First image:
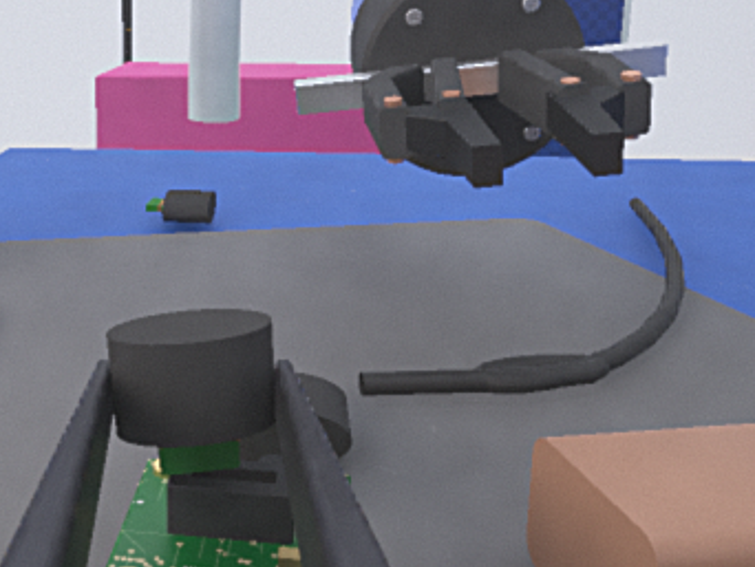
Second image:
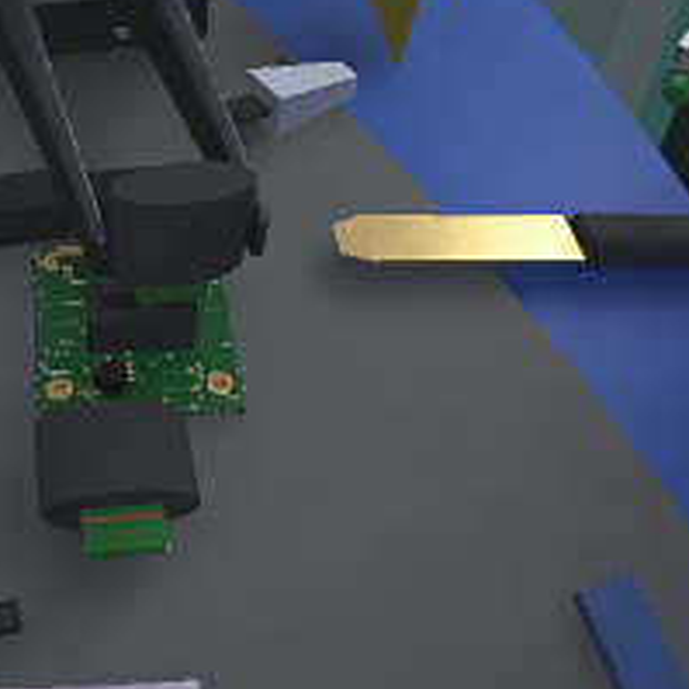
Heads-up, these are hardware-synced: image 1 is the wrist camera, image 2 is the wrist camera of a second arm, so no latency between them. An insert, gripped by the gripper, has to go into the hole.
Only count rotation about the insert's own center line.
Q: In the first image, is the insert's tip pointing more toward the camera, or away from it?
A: away
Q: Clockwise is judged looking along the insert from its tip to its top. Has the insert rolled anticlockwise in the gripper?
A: no
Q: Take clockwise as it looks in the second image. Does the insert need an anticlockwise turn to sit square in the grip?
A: no
